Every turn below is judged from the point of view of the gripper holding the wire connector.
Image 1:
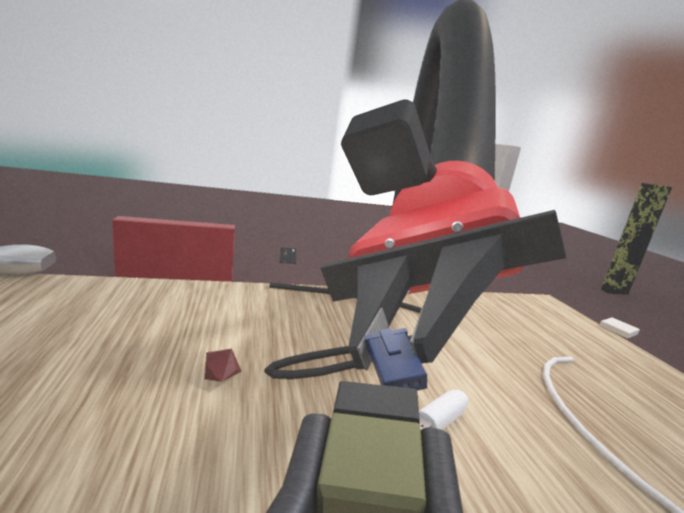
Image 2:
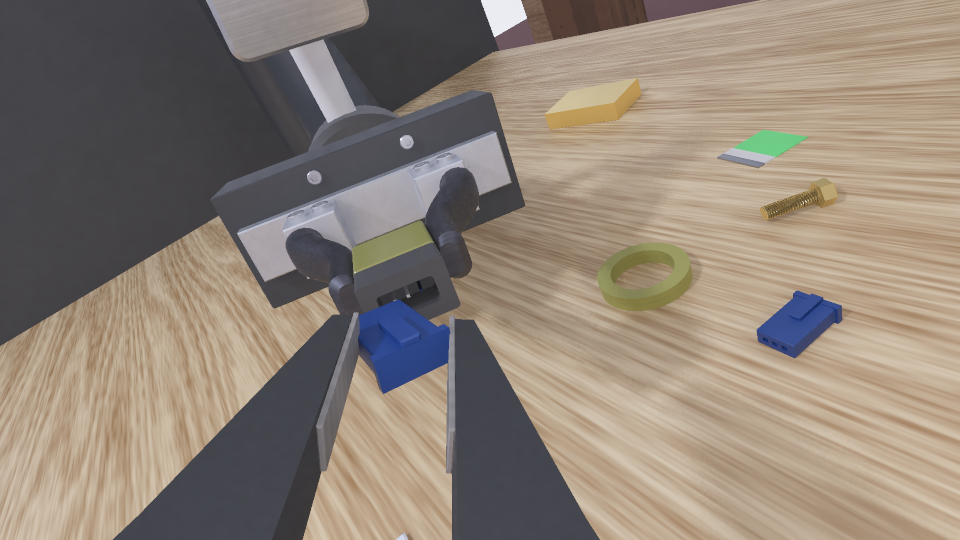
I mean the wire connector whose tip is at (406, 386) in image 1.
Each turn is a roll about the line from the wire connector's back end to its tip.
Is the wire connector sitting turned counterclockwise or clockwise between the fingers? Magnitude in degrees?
Counterclockwise, 17.7°
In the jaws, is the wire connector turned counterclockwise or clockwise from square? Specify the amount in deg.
Counterclockwise, 17.7°
